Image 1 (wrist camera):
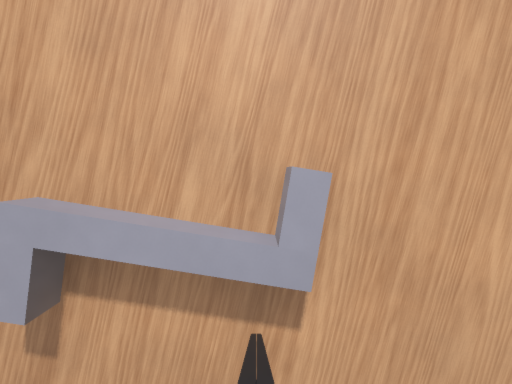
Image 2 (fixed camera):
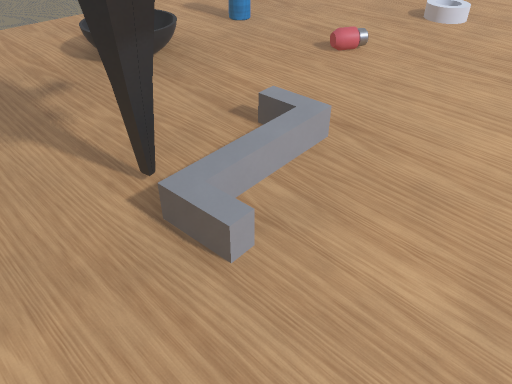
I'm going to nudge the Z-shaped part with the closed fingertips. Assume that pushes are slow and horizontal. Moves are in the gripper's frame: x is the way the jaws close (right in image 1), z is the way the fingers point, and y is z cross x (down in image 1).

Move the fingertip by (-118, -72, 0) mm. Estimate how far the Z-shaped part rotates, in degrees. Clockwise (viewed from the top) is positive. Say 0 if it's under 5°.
14
